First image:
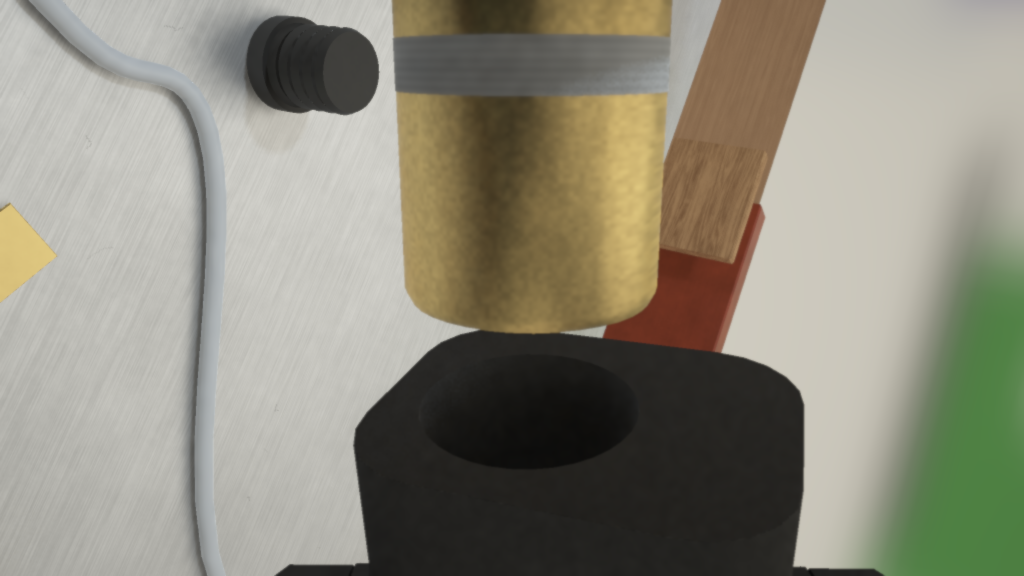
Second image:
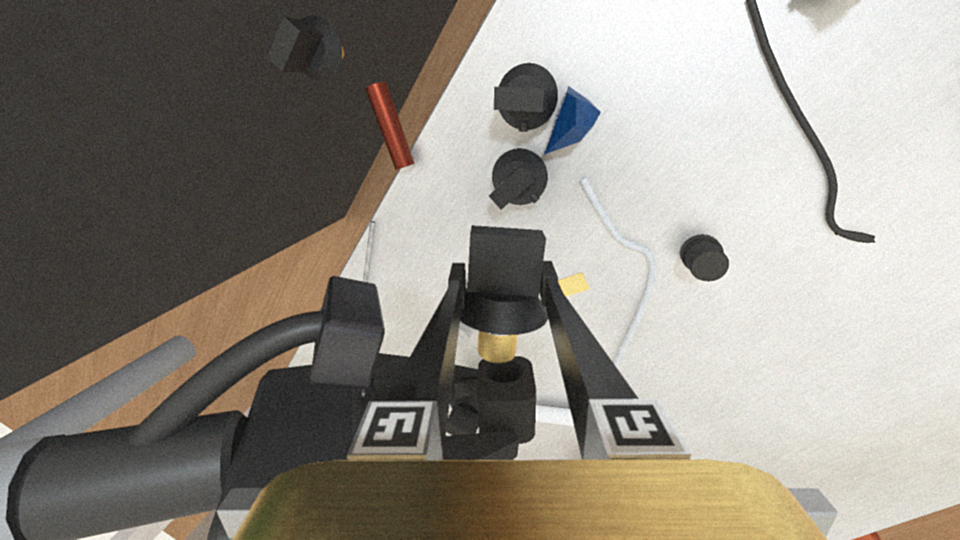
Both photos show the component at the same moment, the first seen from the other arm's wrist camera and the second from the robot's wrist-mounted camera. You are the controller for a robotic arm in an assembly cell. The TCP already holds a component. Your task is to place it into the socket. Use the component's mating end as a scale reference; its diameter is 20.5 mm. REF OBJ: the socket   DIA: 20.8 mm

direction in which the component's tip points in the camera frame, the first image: [0.00, 0.96, 0.29]
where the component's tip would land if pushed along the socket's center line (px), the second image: (496, 372)
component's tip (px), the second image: (496, 352)
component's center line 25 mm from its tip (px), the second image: (500, 310)
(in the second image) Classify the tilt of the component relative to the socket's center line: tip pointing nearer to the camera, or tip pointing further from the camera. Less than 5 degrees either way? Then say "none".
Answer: none
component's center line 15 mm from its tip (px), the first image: (531, 106)
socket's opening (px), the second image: (504, 370)
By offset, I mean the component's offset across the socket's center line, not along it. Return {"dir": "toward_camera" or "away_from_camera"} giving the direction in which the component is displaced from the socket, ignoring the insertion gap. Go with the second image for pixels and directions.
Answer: {"dir": "toward_camera"}
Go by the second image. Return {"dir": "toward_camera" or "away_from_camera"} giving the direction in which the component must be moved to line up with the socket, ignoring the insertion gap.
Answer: {"dir": "away_from_camera"}
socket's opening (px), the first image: (528, 404)
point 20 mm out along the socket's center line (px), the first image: (523, 199)
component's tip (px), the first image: (530, 292)
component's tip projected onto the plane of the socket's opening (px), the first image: (533, 429)
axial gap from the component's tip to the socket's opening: 13.3 mm
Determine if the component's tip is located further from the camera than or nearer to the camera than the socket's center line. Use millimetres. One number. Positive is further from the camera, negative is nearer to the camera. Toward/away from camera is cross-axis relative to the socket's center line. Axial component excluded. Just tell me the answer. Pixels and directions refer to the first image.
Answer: -4.4
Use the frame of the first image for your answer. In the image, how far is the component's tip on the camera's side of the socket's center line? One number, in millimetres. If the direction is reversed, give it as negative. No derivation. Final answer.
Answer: 4.4
